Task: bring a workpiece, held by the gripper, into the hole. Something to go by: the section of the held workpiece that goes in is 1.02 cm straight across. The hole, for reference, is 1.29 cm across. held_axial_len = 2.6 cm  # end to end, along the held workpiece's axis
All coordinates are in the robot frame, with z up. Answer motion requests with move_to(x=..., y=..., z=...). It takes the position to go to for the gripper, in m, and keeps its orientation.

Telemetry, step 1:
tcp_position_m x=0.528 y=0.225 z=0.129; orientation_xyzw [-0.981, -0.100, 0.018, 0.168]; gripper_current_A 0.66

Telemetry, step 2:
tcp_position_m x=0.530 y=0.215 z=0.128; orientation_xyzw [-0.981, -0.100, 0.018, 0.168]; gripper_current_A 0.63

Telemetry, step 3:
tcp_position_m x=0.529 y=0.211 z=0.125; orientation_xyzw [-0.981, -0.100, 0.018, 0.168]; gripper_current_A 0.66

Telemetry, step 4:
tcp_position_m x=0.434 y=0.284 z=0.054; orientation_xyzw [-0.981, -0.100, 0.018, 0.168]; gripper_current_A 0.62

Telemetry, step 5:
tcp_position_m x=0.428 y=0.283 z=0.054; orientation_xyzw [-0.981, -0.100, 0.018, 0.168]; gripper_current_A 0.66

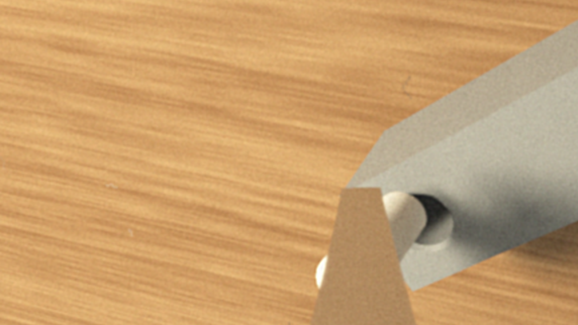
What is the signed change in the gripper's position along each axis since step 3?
x=-0.101 y=0.072 z=-0.071
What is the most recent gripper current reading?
0.66 A
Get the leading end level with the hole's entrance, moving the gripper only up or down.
move_to(x=0.428, y=0.283, z=0.048)
